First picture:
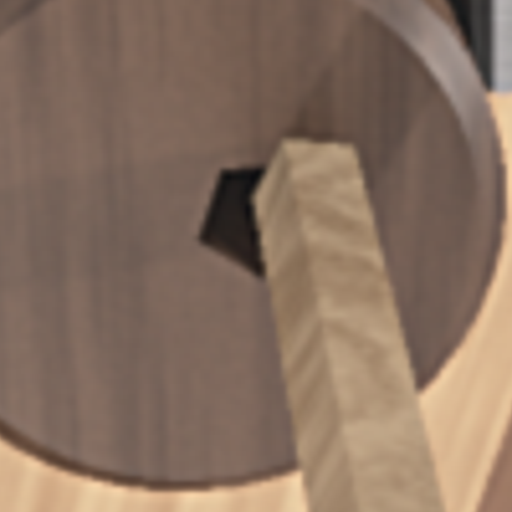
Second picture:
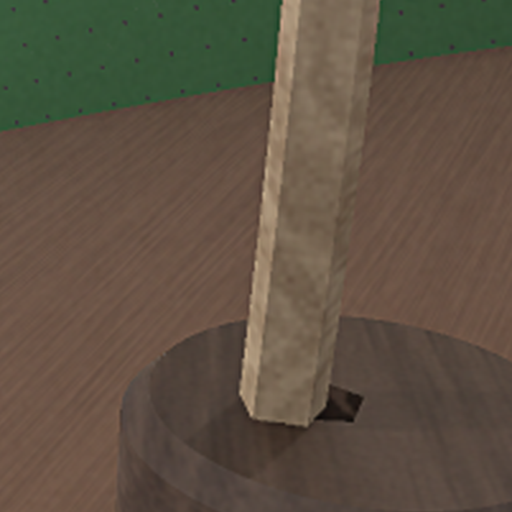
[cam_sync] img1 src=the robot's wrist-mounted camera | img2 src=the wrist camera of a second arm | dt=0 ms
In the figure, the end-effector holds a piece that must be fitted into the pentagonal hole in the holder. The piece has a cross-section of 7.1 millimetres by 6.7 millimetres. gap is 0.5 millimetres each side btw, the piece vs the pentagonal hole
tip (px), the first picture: (312, 185)
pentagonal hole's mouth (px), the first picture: (261, 218)
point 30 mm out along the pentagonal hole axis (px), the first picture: (316, 459)
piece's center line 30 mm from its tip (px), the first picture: (363, 423)
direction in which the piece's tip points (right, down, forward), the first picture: [0.09, -0.50, 0.86]
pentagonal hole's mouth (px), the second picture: (317, 400)
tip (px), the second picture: (281, 407)
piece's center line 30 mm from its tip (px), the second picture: (327, 36)
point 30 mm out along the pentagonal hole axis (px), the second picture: (356, 36)
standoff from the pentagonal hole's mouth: 0.2 mm
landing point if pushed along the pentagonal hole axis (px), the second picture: (281, 410)
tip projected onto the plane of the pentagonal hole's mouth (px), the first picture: (311, 184)
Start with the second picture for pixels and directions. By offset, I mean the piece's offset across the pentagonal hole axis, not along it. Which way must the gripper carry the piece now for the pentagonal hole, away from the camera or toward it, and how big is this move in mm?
Away from the camera, 2.6 mm.
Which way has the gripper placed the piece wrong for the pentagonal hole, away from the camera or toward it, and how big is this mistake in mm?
Toward the camera, 2.6 mm.
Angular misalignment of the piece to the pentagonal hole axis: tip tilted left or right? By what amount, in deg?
left, 1°
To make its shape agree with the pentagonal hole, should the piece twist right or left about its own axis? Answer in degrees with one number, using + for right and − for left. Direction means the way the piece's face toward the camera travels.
8
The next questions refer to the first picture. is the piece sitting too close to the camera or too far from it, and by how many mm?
too close to the camera, 1.4 mm
